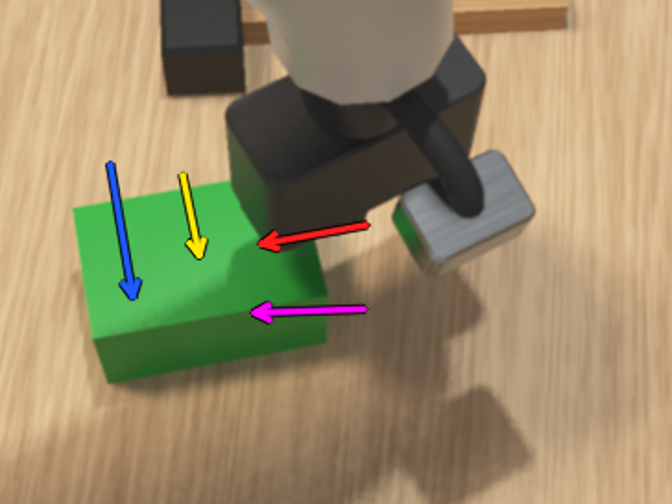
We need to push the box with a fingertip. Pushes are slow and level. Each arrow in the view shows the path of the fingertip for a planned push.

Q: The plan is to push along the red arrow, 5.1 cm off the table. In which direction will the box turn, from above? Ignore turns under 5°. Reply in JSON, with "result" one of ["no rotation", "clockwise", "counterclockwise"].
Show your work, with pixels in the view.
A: The push goes from (366, 225) to (262, 243).
In the view, it goes mostly left.
The center of mass is at (202, 277). Projected to the push's height, it's at (199, 257).
The push's line passes through the center of mass.
Pushing left, through the center of mass, slides it with almost no turn.
Answer: {"result": "no rotation"}
